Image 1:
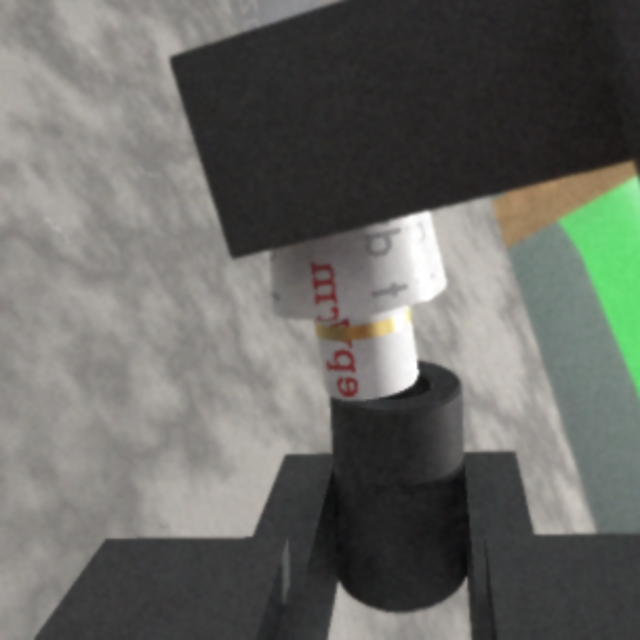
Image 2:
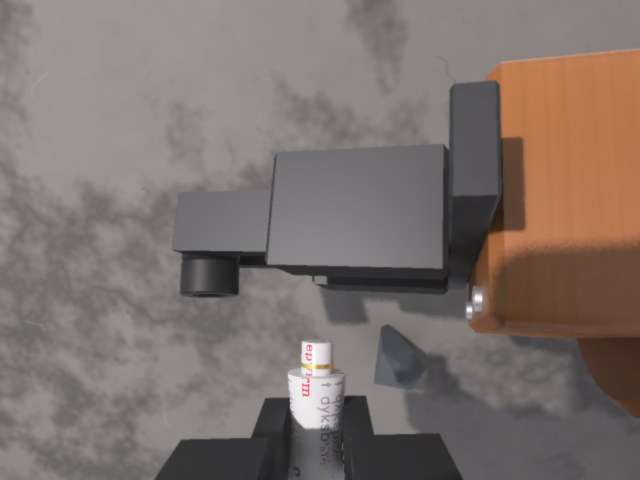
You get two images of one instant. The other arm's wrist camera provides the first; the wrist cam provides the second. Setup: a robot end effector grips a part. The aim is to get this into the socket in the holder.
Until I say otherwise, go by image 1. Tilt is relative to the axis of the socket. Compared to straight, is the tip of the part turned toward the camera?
Yes
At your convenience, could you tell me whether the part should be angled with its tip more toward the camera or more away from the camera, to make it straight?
Away
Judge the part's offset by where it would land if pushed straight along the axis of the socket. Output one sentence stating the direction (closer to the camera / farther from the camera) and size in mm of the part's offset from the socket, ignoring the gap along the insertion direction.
The part is 29.5 mm closer to the camera.
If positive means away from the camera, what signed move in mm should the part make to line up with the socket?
+29.5 mm
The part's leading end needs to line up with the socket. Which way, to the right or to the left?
right
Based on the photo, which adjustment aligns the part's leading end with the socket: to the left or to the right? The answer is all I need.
right
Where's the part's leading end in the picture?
(371, 383)
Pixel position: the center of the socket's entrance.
(395, 383)
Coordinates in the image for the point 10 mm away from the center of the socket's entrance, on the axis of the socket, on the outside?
(392, 298)
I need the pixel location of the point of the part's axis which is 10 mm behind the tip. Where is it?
(354, 263)
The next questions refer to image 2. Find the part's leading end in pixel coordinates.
(317, 341)
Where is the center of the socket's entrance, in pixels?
(209, 295)
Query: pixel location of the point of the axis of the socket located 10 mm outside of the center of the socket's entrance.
(208, 334)
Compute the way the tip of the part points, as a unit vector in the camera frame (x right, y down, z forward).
[0.02, -0.99, 0.10]
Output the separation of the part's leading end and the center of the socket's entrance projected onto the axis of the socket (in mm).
12.3 mm
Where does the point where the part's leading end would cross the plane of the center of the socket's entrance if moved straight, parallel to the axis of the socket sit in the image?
(317, 290)
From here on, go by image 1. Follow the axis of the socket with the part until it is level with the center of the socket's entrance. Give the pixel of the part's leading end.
(377, 524)
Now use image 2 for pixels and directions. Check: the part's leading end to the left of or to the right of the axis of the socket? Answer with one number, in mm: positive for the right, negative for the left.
27.4
